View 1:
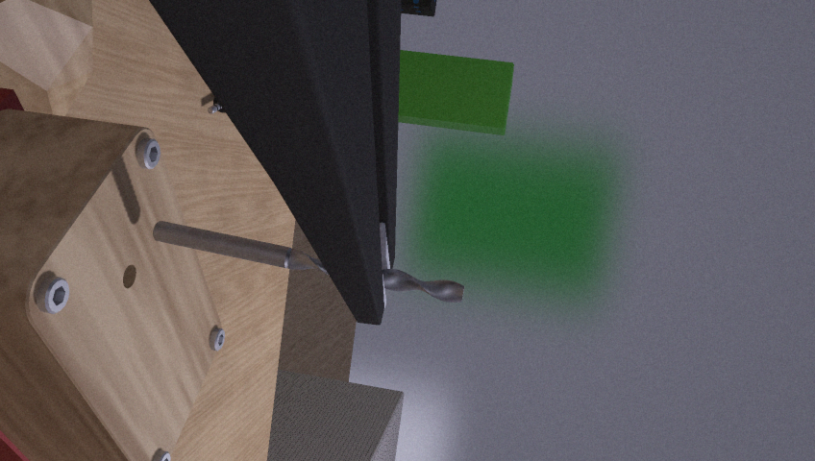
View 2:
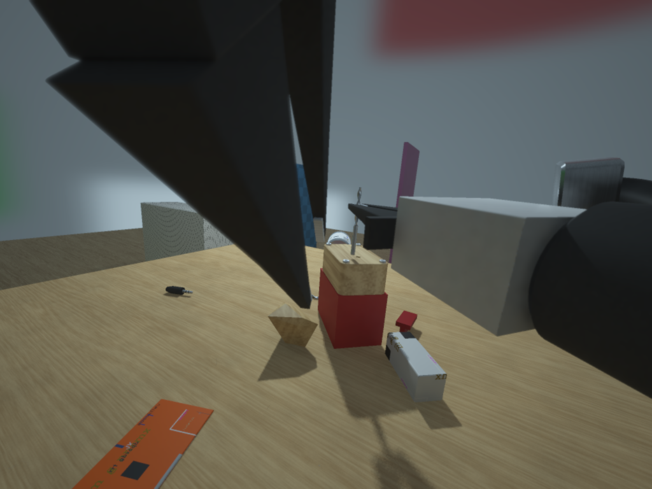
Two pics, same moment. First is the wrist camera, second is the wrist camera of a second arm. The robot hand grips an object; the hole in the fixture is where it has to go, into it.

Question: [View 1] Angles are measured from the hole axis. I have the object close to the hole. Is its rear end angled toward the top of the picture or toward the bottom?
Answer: Bottom
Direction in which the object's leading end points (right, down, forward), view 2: [-0.09, 0.98, 0.18]
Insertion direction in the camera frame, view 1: [-0.98, -0.14, 0.13]
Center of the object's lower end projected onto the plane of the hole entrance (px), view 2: (352, 258)
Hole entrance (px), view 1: (129, 276)
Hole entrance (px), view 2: (358, 257)
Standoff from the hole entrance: 3.8 mm
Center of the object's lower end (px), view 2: (352, 254)
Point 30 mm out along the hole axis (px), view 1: (271, 299)
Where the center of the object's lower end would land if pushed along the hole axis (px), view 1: (139, 227)
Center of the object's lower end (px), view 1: (157, 230)
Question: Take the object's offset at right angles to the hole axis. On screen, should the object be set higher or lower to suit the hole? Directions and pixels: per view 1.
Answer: lower
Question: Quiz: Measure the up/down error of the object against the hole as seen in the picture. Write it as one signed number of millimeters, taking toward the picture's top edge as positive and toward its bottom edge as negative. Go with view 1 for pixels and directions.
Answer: +10.1 mm
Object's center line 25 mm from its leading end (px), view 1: (273, 254)
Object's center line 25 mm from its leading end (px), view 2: (355, 228)
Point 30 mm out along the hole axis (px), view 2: (361, 227)
